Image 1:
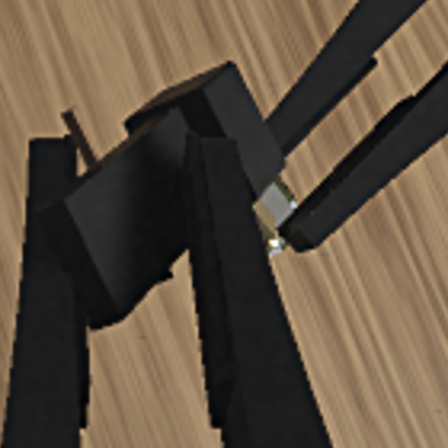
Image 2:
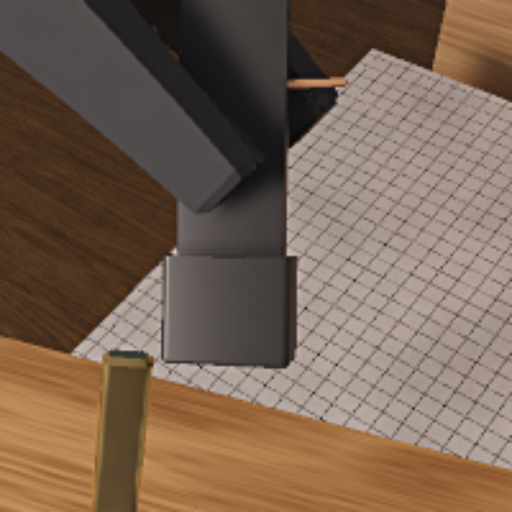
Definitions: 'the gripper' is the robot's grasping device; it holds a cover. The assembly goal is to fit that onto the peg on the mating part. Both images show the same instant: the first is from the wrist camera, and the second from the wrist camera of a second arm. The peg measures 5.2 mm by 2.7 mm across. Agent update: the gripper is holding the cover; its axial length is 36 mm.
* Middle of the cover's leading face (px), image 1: (222, 128)
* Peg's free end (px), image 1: (253, 231)
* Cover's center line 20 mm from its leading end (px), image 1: (151, 196)
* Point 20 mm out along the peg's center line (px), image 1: (250, 245)
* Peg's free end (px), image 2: (128, 354)
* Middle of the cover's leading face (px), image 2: (230, 360)
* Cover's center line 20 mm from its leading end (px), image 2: (233, 153)
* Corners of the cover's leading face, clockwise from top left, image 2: (159, 363), (178, 352), (296, 358), (288, 369)
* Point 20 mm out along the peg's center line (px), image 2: (145, 171)
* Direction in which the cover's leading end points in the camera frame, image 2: [-0.01, 1.00, 0.02]
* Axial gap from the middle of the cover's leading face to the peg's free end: 2.7 mm
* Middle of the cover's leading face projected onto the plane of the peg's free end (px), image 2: (226, 384)
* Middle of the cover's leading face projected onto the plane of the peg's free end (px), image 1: (223, 128)
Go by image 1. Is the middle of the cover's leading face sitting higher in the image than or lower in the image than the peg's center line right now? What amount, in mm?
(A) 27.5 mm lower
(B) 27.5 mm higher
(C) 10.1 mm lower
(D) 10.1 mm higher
D
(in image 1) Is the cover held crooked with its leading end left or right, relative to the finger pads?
Right
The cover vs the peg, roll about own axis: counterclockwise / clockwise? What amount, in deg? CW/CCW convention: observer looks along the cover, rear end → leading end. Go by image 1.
15° clockwise
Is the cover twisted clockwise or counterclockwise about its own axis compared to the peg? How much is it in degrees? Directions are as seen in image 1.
15° clockwise
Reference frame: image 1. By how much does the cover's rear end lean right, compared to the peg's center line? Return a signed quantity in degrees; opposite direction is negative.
-17
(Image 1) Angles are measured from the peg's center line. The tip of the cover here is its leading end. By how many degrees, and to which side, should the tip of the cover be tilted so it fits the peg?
17° to the left
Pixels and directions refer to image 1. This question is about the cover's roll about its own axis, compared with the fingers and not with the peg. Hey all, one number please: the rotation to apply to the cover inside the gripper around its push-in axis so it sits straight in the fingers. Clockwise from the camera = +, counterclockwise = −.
30°
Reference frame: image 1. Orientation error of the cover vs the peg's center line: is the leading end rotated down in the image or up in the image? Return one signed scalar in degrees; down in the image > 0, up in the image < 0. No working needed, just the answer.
-18
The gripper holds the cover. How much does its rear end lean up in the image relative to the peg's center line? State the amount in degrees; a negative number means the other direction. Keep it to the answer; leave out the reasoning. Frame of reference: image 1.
-18
